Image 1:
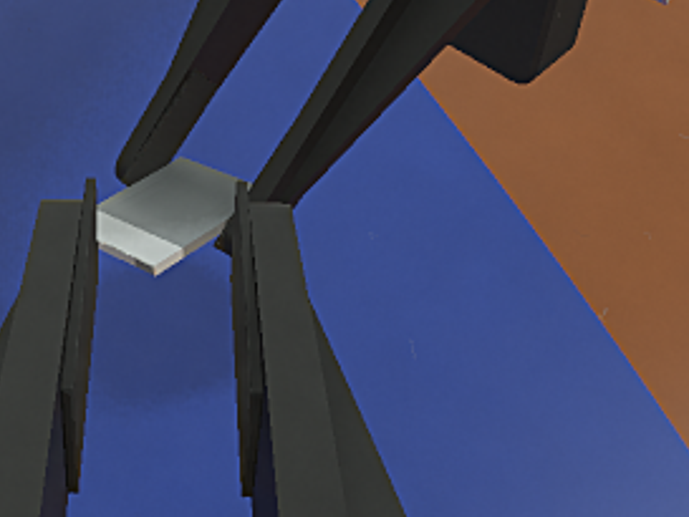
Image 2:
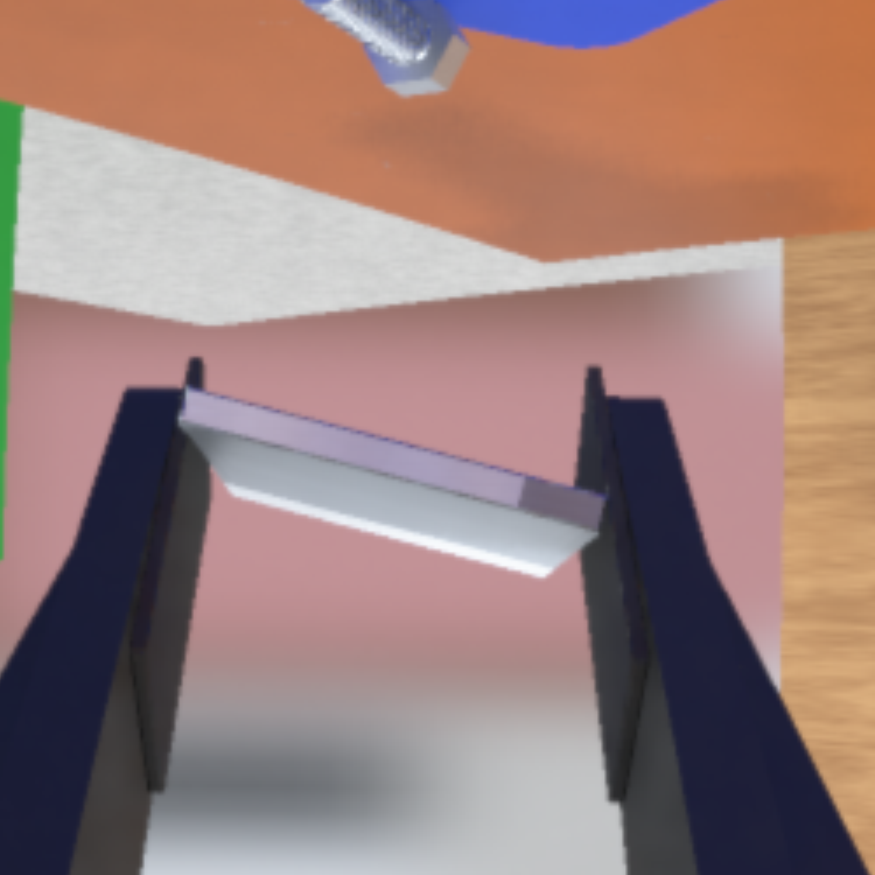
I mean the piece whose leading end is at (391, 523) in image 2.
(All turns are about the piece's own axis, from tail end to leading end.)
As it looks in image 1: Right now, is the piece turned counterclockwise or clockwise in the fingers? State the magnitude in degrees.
Counterclockwise, 14°
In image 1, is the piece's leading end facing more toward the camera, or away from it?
Toward
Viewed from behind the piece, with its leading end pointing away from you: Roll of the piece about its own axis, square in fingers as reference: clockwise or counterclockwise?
Clockwise
